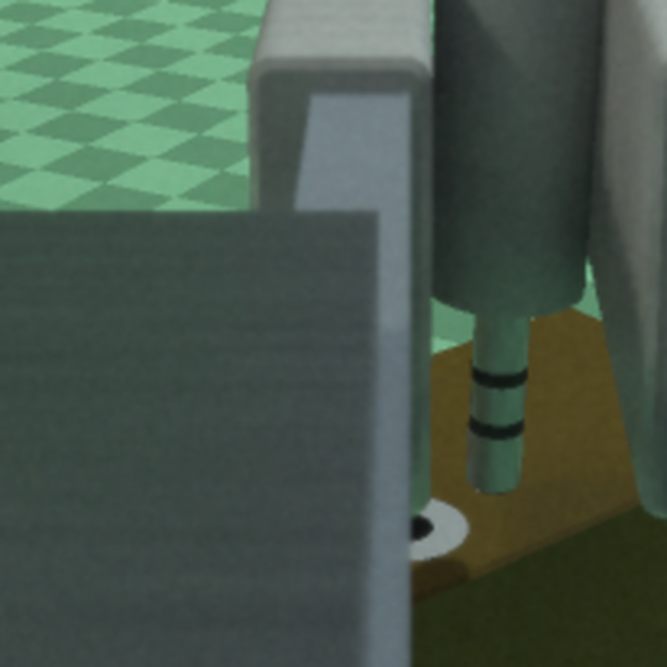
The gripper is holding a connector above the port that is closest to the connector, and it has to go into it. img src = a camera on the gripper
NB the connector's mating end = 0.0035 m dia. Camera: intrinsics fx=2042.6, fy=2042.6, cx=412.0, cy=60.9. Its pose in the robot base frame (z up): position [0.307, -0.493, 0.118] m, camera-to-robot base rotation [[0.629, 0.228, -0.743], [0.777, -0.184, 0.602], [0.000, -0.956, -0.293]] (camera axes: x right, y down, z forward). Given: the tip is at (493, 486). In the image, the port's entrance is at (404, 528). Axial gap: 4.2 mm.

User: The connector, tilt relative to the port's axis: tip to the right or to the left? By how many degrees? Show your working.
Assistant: Tip at (493, 486)
30 mm back along its center line: (517, 37)
If it were straight, that would be at (498, 36)
The difference has a component of 18.5 px to the right
At about 16.74 px/mm, that's 18.5 / 16.74 = 1.1 mm
Its upper end leans asin(1.1 / 30) = 2° that way, so its tip points to the left
Answer: 2 degrees left
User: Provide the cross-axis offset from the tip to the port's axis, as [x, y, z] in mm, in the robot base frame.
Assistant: [-5.1, -3.2, 0.0]
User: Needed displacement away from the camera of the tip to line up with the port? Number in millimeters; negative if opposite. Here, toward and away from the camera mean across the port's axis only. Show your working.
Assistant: Tip at (493, 486), port at (404, 528)
Gap along the axis ≈ 4.2 mm
Pushed straight in, it lands at (492, 543)
Its miss has a component of 14.8 px nearer to the camera
Scale that way ≈ 7.9 px/mm
Offset = 14.8 / 7.9 = 1.9 mm
Answer: 1.9
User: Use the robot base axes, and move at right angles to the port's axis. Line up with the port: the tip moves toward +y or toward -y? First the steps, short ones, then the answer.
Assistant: Move to the right ≈ -5.8 mm, along [0.64, 0.76, 0.00]
Move further from the camera ≈ 1.9 mm, along [-0.76, 0.64, 0.00]
y: -5.8 × 0.76 + 1.9 × 0.64 = -3.2 mm
Answer: -y
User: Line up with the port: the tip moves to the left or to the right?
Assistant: Left
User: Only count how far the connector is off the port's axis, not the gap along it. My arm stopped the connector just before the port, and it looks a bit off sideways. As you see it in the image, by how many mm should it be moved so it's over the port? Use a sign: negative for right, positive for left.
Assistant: +5.8 mm
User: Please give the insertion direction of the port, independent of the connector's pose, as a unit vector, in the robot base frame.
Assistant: [0.00, 0.00, -1.00]
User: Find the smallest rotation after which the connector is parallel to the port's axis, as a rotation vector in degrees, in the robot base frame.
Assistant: [2, -1, 0]
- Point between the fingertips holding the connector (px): (508, 88)
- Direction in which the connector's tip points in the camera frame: [-0.04, 0.95, 0.30]
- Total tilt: 2 degrees
